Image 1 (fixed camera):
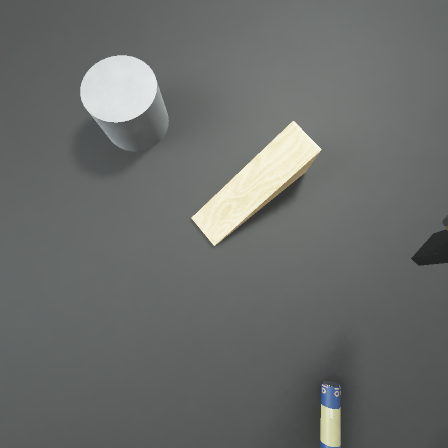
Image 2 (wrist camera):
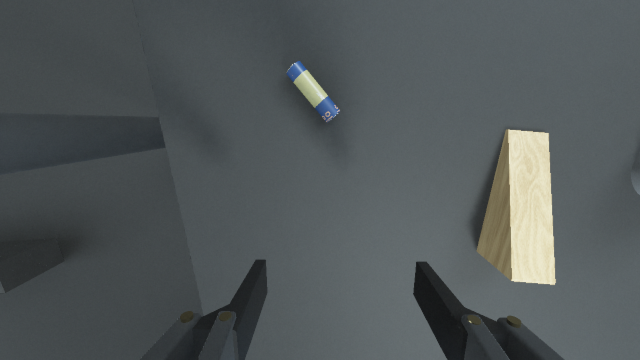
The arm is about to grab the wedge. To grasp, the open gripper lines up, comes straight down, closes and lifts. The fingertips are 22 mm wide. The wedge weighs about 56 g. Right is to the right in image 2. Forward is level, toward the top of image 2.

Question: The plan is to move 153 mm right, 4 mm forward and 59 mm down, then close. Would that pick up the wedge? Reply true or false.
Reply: true

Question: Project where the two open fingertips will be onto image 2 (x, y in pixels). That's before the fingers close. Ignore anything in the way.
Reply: [476, 229] and [585, 230]

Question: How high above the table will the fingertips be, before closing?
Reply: 32 mm

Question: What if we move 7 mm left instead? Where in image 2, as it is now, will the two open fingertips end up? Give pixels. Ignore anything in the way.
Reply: [254, 276] and [402, 278]

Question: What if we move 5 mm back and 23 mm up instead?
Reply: [257, 312] and [431, 314]

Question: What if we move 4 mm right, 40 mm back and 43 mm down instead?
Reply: [286, 289] and [395, 290]
